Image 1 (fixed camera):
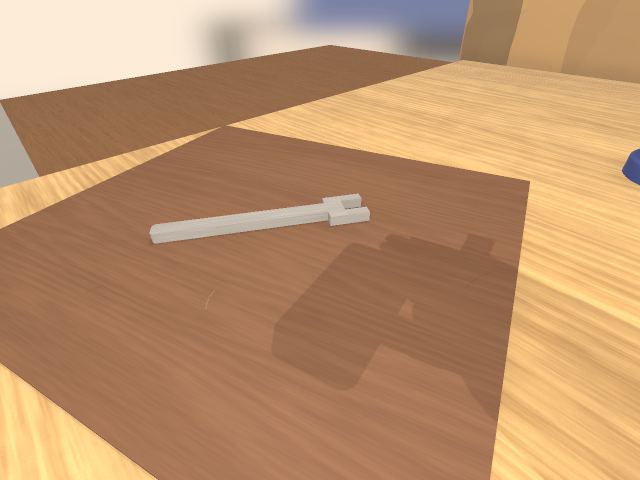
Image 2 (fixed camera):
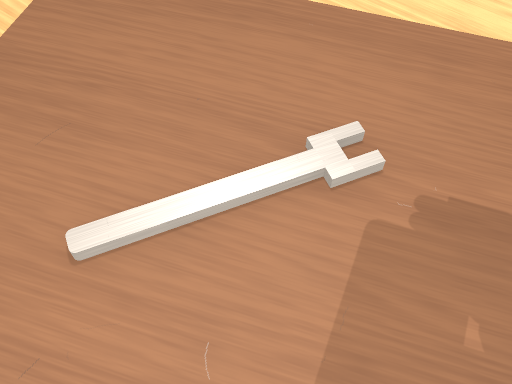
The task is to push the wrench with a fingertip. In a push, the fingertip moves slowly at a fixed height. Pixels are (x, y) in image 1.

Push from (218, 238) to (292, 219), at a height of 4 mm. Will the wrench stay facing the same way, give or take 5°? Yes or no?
Yes

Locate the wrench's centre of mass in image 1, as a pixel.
(272, 218)
